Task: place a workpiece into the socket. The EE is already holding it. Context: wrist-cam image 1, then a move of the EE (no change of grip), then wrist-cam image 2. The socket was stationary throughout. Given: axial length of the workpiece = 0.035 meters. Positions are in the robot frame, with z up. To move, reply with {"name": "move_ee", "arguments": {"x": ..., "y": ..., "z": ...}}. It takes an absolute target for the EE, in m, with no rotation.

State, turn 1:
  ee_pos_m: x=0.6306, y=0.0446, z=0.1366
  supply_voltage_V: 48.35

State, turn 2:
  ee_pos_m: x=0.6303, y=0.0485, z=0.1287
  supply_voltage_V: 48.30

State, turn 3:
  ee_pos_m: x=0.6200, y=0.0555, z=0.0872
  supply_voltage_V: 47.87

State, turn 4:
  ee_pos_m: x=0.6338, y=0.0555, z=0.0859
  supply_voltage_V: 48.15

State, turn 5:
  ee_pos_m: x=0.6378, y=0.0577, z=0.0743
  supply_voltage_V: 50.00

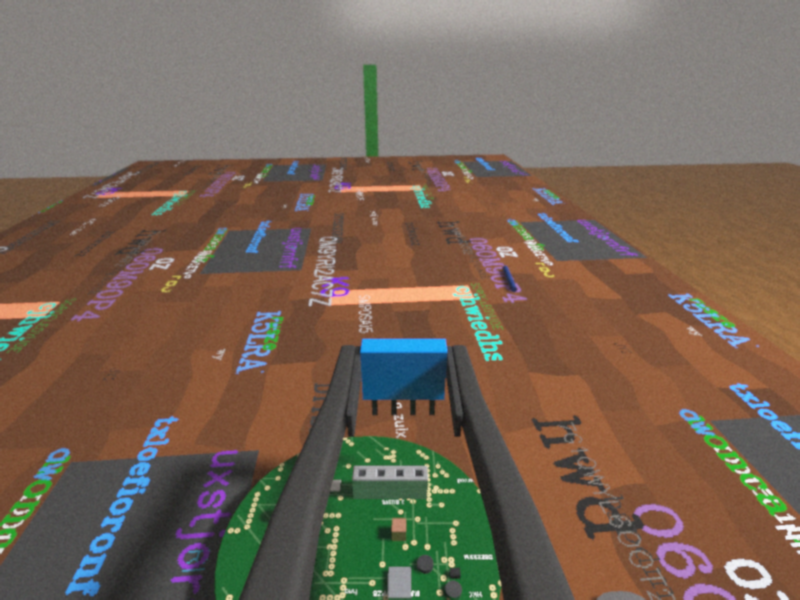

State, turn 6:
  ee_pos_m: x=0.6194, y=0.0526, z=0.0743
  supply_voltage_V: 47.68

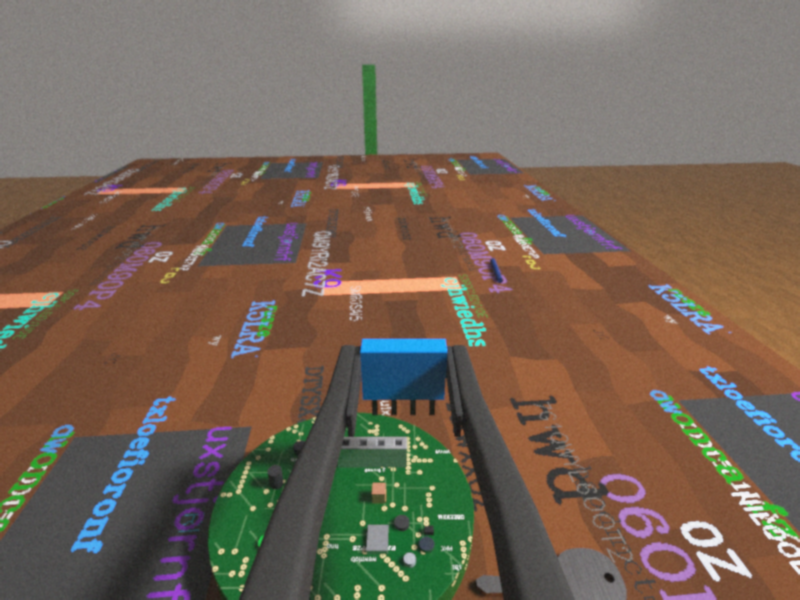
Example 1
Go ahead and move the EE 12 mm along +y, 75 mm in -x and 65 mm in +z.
{"name": "move_ee", "arguments": {"x": 0.5444, "y": 0.0646, "z": 0.1393}}
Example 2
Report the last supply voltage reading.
47.68 V
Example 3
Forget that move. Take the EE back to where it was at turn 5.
{"name": "move_ee", "arguments": {"x": 0.6378, "y": 0.0577, "z": 0.0743}}
